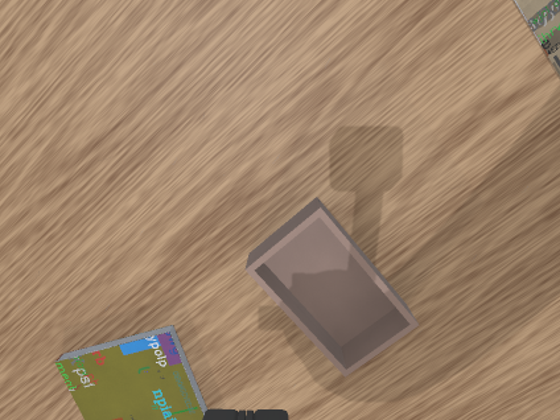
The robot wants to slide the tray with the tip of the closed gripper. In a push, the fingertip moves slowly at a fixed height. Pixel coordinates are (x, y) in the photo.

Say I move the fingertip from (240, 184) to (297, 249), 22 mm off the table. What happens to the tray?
It slides along with almost no turn.
